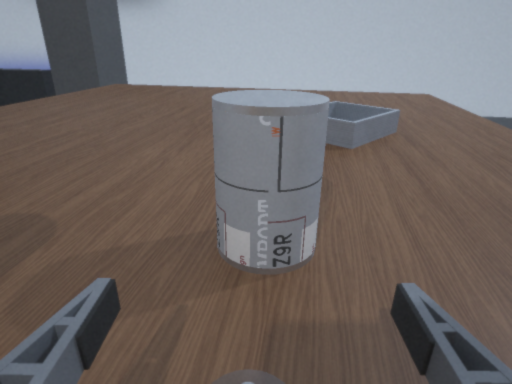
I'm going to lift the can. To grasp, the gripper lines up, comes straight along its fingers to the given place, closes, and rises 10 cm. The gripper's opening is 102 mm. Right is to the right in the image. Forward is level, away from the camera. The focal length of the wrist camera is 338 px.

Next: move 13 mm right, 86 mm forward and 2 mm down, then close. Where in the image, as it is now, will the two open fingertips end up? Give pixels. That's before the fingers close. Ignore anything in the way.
(194, 201) and (361, 203)

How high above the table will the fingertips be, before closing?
53 mm

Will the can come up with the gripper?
No.

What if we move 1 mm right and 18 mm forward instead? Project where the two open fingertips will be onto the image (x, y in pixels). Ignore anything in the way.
(136, 264) and (378, 268)

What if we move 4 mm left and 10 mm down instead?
(112, 314) and (378, 318)

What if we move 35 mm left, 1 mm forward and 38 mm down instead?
(50, 362) and (293, 367)

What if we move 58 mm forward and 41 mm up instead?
(150, 143) and (362, 147)

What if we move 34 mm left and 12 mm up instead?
(17, 266) and (302, 271)
